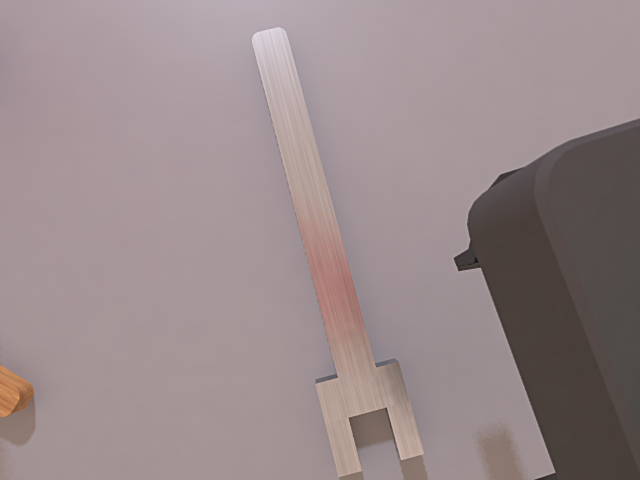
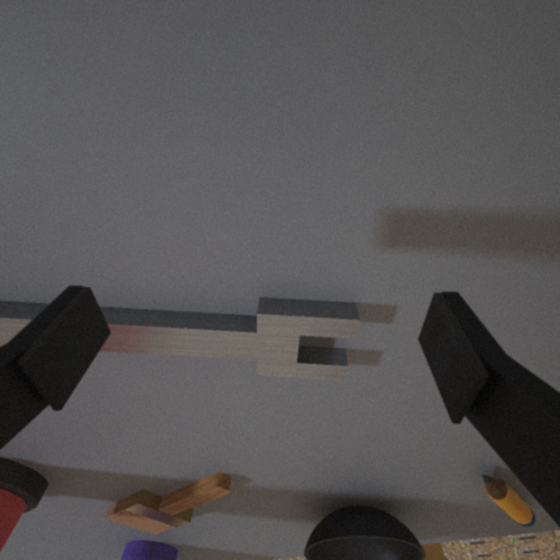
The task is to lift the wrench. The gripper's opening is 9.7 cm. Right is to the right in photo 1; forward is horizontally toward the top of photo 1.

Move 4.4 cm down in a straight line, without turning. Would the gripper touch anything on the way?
No
